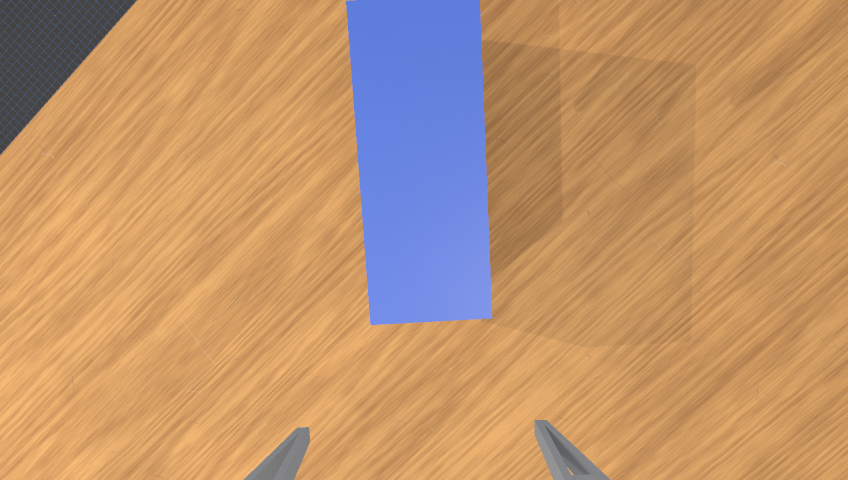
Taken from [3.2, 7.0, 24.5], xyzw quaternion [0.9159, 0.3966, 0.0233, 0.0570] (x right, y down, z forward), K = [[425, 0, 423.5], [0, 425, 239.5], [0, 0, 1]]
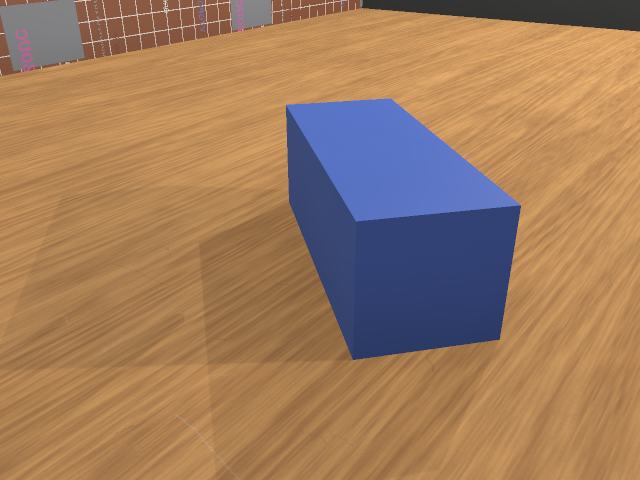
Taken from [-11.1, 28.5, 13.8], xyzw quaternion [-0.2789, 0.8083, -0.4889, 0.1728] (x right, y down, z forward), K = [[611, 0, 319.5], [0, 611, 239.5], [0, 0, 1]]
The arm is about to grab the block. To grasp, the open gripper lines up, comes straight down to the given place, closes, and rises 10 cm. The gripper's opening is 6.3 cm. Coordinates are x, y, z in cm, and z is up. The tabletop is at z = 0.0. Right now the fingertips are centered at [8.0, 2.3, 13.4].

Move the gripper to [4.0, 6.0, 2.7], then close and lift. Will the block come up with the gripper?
Yes.

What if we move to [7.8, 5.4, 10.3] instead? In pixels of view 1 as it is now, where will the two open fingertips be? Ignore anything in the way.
[391, 320] and [574, 314]

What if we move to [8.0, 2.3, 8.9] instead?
[340, 367] and [504, 362]

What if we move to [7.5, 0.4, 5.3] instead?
[317, 354] and [451, 350]

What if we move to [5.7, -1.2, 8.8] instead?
[234, 385] and [395, 380]
